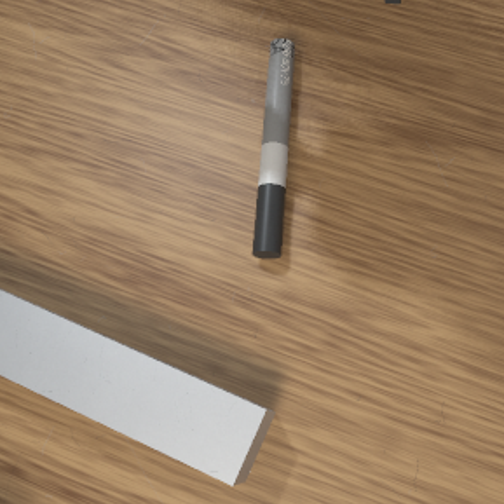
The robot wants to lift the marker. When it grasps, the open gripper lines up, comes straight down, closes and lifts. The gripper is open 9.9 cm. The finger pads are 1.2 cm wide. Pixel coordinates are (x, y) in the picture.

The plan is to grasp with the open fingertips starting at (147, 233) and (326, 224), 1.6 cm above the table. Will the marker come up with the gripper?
No.
